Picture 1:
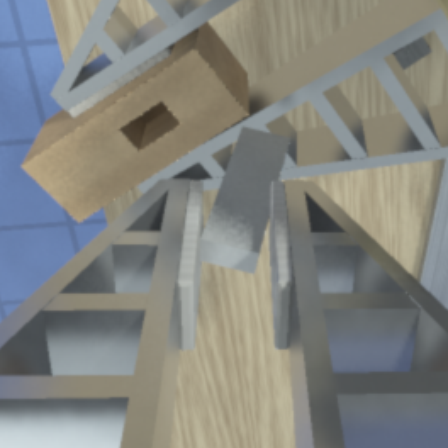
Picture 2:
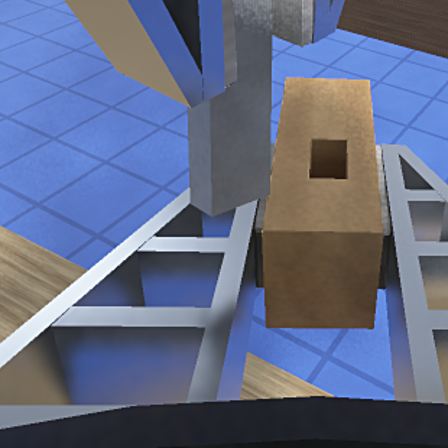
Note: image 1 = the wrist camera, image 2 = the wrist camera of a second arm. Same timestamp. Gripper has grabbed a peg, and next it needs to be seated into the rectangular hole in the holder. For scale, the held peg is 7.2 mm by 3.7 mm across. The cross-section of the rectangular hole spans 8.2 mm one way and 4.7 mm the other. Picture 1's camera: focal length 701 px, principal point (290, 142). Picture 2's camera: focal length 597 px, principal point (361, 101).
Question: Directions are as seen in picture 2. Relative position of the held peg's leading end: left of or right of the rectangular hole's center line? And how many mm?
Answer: 11.0 mm left

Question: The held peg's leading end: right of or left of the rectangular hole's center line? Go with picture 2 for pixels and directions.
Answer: left

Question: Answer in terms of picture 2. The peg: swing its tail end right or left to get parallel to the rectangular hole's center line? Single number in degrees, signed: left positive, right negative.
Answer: +2
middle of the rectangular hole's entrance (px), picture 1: (150, 127)

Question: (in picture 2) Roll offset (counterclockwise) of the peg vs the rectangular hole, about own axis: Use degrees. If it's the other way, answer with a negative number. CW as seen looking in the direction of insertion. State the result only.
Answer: -45

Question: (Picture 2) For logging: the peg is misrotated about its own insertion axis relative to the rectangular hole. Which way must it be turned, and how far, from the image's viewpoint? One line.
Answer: counterclockwise 45 degrees
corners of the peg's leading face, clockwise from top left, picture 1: (242, 126), (290, 137), (285, 157), (239, 145)

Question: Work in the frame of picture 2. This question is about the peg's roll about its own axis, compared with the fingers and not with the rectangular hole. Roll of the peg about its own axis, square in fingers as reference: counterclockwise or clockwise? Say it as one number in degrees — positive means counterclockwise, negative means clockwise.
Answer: -7

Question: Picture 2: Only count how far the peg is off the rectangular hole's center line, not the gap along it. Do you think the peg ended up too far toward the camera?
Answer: Yes

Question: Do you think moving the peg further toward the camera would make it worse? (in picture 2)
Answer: Yes
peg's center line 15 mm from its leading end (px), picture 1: (243, 209)
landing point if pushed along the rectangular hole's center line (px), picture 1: (263, 126)

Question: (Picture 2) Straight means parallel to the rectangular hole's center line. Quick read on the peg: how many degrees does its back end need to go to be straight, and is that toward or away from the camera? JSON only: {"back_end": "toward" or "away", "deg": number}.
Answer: {"back_end": "toward", "deg": 14}

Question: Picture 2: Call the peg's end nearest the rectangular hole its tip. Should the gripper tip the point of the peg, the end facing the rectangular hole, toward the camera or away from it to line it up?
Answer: Away from it
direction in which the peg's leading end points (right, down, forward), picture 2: [-0.06, 0.95, 0.29]
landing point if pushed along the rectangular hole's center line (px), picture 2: (233, 235)
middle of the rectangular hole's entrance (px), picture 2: (328, 157)
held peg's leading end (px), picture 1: (264, 141)
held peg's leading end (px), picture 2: (231, 199)
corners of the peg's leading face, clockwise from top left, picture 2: (190, 203), (248, 183), (270, 194), (211, 216)
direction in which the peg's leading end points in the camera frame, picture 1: [0.16, -0.58, 0.80]
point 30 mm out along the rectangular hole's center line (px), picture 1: (119, 247)
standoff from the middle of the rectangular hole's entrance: 5.1 mm
